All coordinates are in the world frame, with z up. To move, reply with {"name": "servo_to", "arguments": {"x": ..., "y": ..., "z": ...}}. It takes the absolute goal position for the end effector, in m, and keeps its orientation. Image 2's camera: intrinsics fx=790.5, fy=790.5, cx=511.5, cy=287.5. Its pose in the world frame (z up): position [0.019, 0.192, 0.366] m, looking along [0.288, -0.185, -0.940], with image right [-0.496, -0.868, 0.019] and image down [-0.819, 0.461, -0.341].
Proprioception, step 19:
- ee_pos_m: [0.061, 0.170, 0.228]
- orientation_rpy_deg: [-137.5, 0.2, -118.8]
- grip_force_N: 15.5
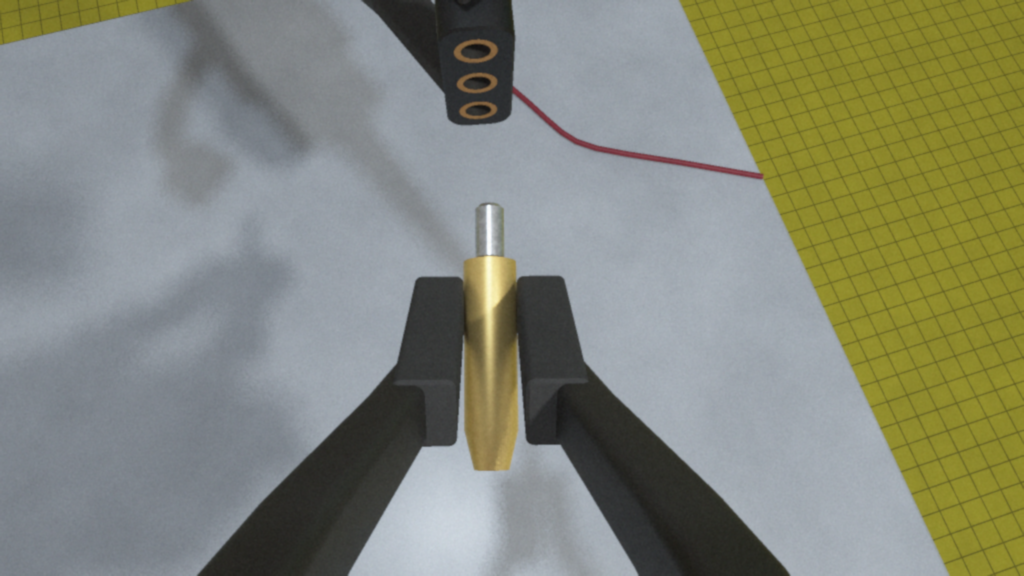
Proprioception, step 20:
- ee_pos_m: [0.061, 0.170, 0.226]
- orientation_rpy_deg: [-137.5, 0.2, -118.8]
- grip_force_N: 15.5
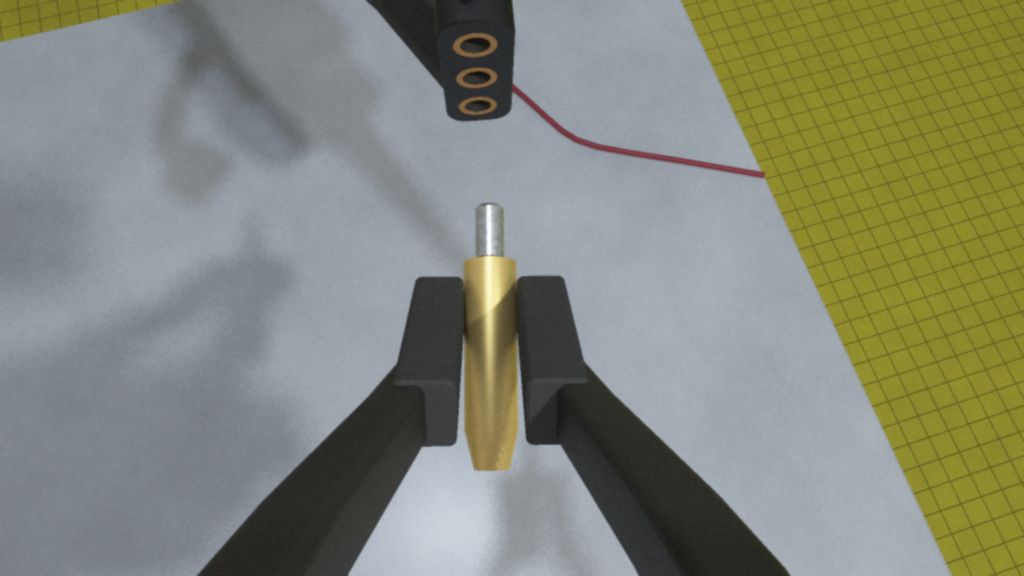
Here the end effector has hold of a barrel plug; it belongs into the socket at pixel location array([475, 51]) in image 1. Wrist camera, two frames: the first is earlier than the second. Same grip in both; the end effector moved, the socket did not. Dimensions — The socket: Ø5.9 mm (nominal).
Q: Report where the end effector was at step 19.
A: [0.061, 0.170, 0.228]

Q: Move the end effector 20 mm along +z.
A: {"name": "servo_to", "arguments": {"x": 0.061, "y": 0.170, "z": 0.246}}
